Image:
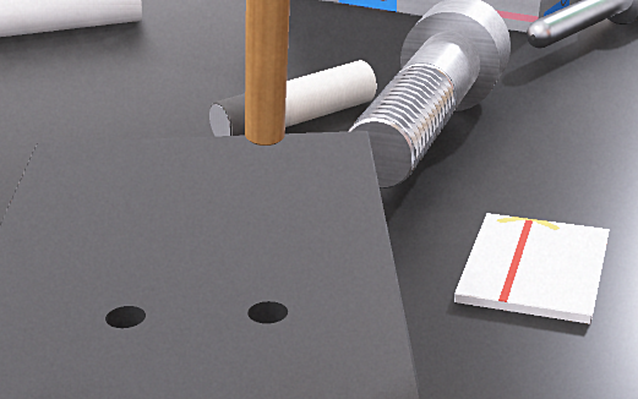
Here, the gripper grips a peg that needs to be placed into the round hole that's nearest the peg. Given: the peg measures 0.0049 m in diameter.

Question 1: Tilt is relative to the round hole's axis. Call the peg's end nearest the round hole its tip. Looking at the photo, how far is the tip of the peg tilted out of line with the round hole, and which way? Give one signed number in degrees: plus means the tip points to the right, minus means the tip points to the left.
-3°
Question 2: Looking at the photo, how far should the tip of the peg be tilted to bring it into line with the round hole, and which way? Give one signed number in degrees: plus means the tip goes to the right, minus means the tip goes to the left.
3°
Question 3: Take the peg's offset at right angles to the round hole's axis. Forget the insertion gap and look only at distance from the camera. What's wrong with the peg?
Too far from the camera.
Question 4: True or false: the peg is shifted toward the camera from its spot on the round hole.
False
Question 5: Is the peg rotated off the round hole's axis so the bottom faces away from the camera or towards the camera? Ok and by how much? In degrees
Away, 5°
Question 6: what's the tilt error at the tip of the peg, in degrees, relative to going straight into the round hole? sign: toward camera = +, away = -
-5°
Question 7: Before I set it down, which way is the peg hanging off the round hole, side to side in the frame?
Right
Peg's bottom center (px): (264, 137)
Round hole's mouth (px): (267, 312)
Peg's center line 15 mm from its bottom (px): (267, 18)
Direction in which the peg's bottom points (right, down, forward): [-0.02, 0.75, 0.67]
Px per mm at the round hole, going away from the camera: 4.1
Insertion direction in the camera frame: [0.04, 0.80, 0.59]
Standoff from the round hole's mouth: 23.9 mm
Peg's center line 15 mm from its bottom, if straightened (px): (259, 14)
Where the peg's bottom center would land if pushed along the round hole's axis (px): (271, 300)
